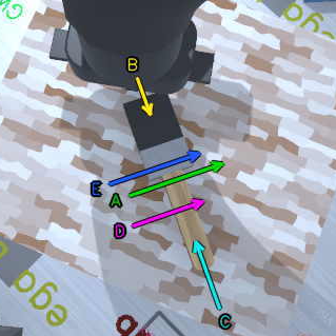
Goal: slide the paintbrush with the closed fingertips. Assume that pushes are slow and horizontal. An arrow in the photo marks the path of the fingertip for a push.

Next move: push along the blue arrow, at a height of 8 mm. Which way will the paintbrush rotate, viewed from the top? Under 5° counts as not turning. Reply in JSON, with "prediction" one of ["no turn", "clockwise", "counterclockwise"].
{"prediction": "clockwise"}
